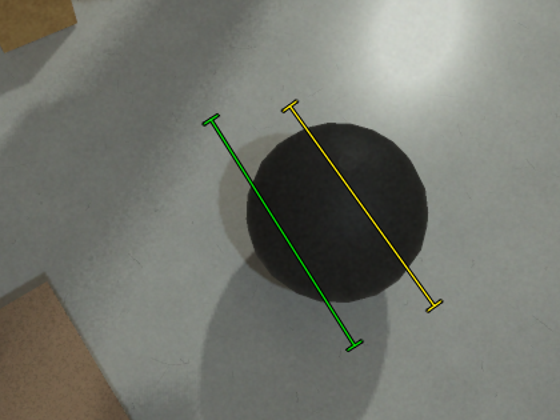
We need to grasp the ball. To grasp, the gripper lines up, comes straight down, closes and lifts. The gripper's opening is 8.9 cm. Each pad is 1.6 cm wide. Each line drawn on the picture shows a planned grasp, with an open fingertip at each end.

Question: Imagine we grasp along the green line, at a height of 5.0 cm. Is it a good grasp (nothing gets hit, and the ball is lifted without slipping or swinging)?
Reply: No.
